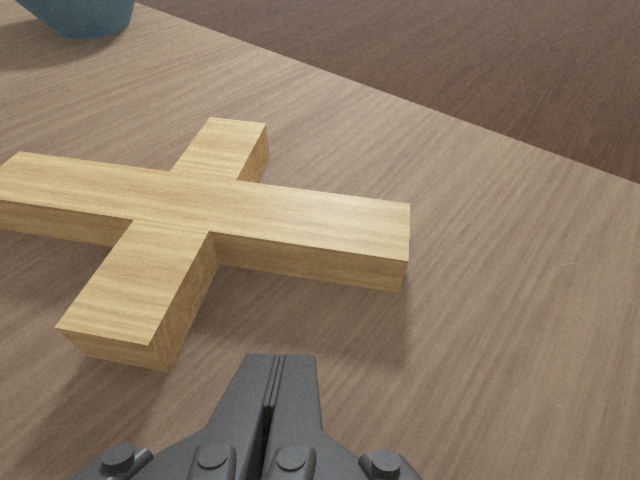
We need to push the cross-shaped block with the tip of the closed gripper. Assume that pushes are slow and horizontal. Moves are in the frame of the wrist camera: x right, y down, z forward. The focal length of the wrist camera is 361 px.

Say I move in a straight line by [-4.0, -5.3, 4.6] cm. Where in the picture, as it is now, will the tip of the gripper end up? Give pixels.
[193, 207]

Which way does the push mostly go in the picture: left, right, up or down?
up

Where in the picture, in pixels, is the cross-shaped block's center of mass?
[194, 216]

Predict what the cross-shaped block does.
It slides along with almost no turn.
